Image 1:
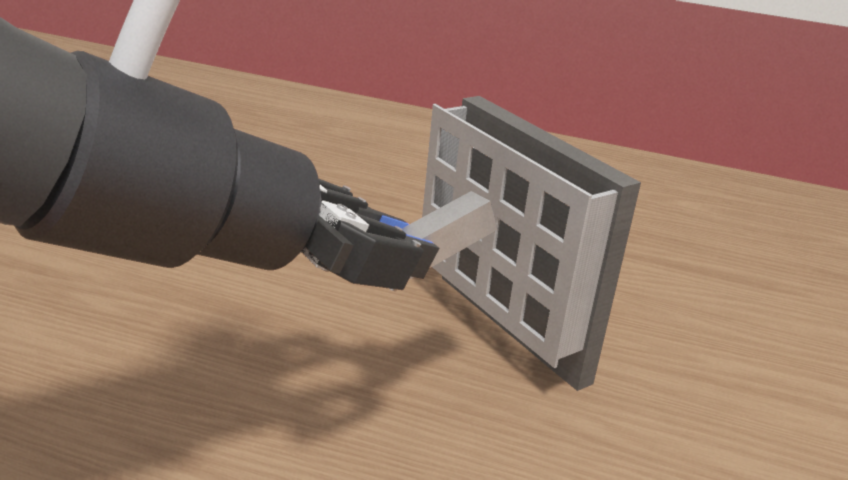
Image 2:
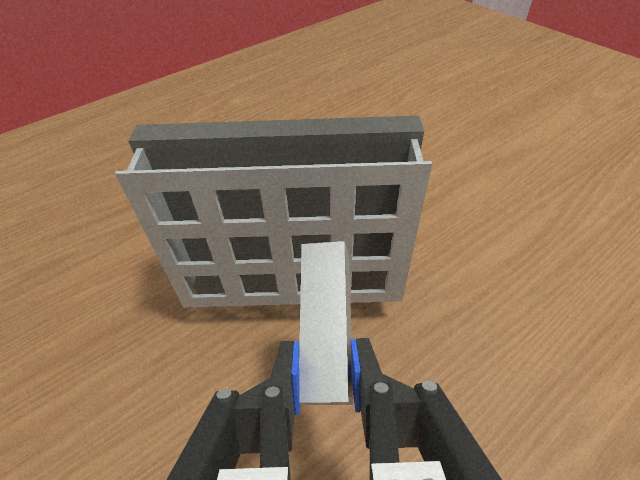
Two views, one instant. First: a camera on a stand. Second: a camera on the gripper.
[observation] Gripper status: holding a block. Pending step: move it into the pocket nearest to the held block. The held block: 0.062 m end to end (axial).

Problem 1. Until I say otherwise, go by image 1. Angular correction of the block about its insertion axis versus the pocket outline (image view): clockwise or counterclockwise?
clockwise
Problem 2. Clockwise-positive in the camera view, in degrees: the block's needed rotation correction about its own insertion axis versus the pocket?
9°
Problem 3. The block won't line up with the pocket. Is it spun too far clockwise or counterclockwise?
It's spun 9° too far counterclockwise.
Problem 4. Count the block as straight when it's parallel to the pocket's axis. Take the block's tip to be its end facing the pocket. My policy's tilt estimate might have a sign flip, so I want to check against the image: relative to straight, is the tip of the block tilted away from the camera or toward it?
The tip is tilted toward the camera.
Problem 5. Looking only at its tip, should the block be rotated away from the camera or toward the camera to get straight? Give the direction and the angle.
Away from the camera, 11°
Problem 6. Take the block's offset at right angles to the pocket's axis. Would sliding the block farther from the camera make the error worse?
No
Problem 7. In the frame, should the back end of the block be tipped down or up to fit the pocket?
up
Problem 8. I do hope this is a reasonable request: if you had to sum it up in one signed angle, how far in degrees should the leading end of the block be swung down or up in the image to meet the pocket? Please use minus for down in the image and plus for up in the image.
-14°
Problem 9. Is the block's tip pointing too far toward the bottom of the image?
No
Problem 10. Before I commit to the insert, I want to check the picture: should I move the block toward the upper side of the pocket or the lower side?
Move it toward the upper side in the picture.
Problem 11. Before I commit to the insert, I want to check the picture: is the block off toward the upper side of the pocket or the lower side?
It's off toward the lower side in the picture.
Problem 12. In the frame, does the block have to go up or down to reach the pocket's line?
It has to go up in the frame.
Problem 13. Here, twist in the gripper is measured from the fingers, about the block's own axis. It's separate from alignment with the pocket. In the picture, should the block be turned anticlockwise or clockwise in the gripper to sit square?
clockwise
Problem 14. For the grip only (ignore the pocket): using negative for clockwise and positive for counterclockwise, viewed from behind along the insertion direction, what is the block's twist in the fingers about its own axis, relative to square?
9°
